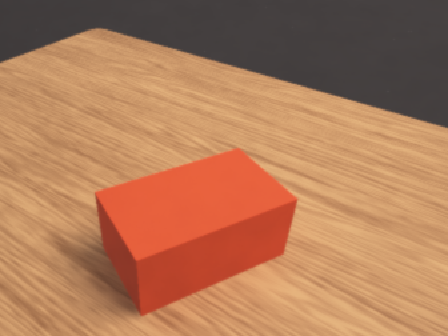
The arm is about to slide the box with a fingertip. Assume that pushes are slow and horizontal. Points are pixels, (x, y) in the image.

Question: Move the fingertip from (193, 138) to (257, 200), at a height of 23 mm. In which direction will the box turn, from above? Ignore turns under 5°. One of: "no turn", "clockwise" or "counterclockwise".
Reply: clockwise
